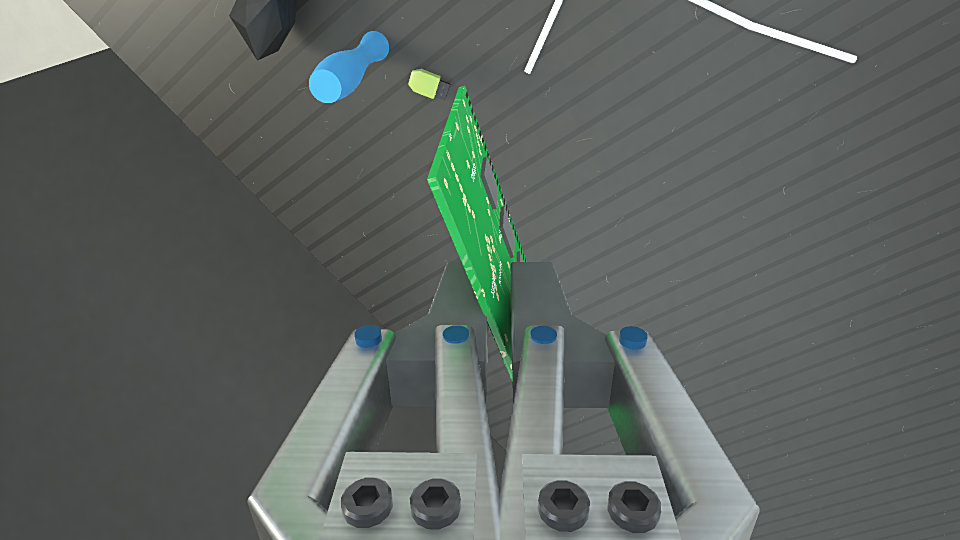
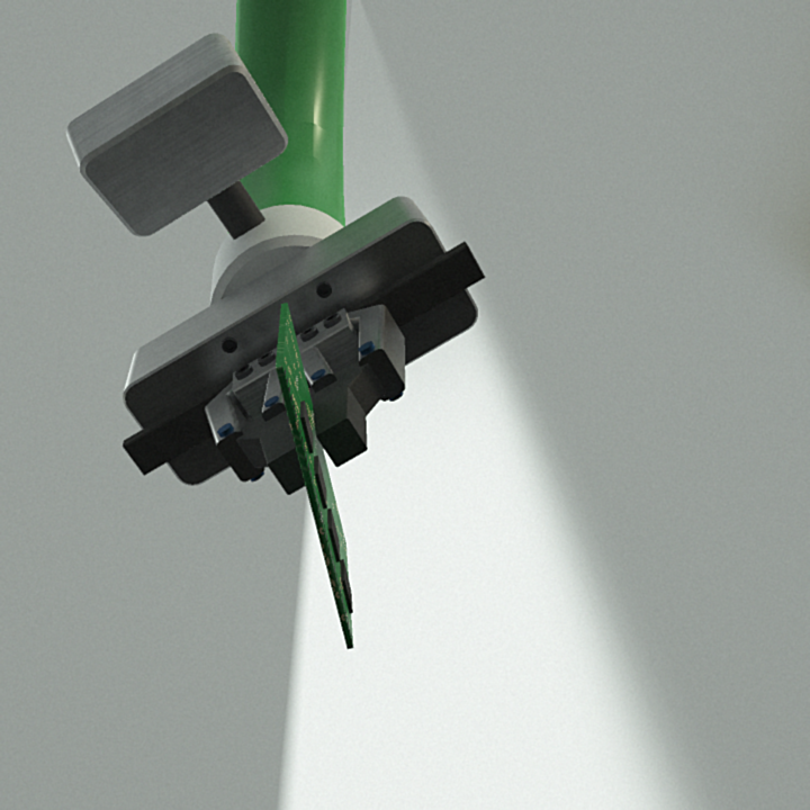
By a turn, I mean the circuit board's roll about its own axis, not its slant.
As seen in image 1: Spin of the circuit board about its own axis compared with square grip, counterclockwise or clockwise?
counterclockwise
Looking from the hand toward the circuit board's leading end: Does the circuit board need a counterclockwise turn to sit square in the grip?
no
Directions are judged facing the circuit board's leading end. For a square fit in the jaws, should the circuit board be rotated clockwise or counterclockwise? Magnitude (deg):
counterclockwise, 18 degrees
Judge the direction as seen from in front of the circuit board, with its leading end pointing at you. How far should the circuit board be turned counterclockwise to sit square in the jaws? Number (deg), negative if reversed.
18
